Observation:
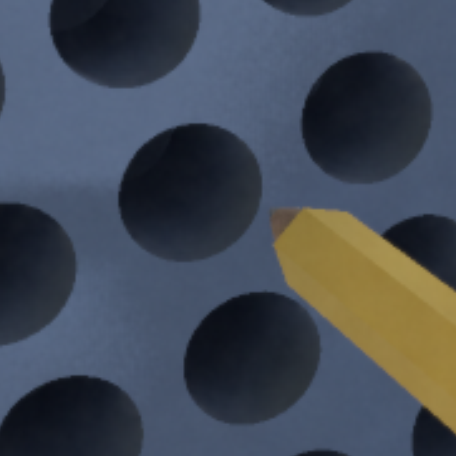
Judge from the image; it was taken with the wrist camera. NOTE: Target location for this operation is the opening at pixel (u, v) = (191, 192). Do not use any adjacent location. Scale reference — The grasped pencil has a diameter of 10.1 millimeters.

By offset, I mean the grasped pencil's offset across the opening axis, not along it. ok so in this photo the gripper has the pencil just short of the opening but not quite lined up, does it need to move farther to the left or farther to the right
farther to the left

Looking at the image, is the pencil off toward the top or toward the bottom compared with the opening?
It's off toward the bottom of the image.

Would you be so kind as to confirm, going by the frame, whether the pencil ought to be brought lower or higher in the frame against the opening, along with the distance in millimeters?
Higher, 3.2 mm

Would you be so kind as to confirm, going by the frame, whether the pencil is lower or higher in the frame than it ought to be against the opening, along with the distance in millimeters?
Lower, 3.2 mm
